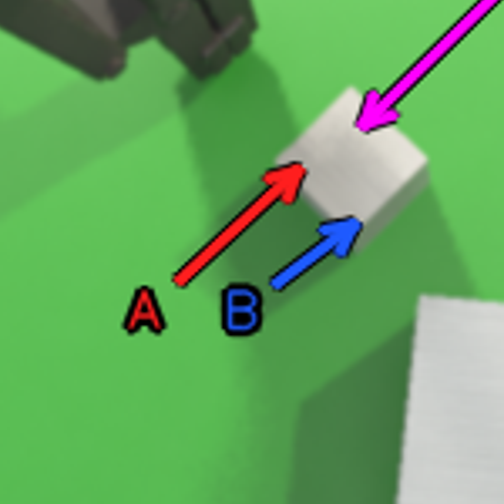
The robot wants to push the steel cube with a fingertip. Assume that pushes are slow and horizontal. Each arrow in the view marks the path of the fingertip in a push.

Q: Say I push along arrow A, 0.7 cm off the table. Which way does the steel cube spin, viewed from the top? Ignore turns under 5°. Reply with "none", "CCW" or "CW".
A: CW
